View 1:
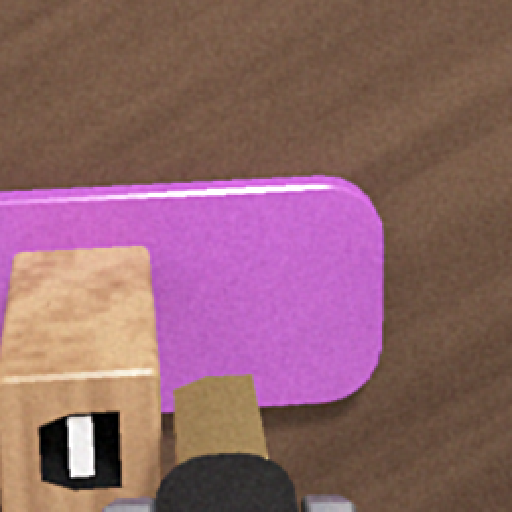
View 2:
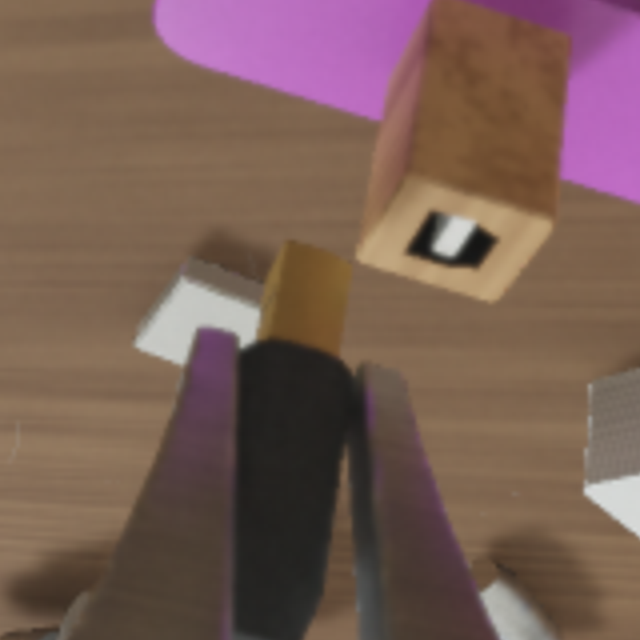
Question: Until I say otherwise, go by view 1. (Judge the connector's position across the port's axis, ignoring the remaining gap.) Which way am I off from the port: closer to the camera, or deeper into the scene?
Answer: Closer to the camera.
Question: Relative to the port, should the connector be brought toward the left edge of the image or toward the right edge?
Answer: It should be brought toward the left edge.
